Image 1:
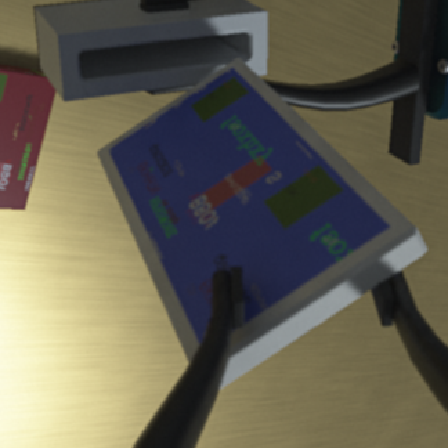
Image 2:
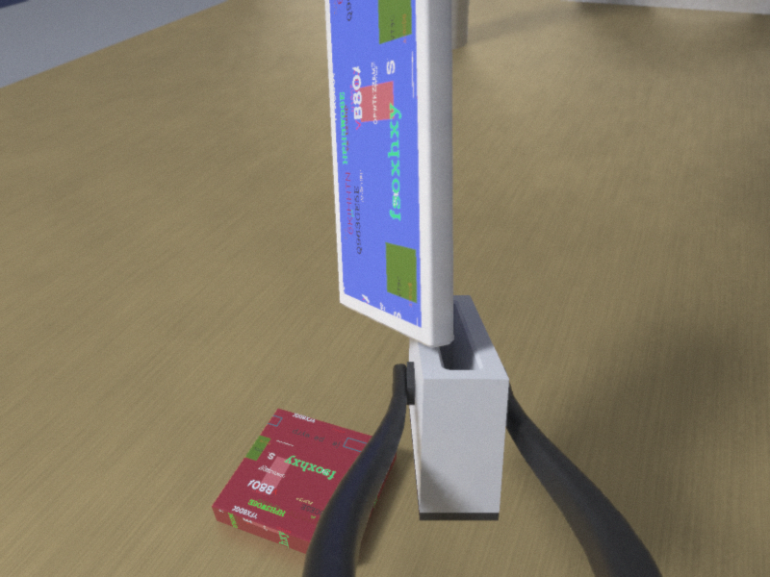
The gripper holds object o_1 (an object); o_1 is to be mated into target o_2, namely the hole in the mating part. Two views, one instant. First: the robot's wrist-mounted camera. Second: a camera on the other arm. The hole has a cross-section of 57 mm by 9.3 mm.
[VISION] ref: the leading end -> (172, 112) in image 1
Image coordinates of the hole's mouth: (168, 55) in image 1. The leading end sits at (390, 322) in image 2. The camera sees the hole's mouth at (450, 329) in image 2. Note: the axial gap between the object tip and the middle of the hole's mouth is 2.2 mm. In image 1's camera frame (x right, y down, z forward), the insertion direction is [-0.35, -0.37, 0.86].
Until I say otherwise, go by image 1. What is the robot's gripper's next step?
Swing the object's rear end 4° right and 2° up in the image, pivoting on its leading end. Twist it 29° clockwise, as seen from its rear end. Move the object 1 mm left and 18 mm up in the image. Then slide it straight in.
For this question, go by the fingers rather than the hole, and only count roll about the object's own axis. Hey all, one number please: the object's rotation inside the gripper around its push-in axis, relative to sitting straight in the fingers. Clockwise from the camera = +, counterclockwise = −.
-28°
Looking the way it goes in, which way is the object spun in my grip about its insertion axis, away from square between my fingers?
Counterclockwise
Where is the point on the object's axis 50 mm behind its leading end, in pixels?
(218, 177)
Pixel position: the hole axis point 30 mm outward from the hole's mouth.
(200, 82)
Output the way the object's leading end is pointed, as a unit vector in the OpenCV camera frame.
[-0.29, -0.42, 0.86]
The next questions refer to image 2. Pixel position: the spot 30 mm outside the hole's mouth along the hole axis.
(454, 232)
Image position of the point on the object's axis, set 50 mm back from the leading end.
(385, 153)
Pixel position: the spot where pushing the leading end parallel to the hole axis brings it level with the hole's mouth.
(390, 329)
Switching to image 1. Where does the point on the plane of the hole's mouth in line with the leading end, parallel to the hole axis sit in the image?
(170, 110)
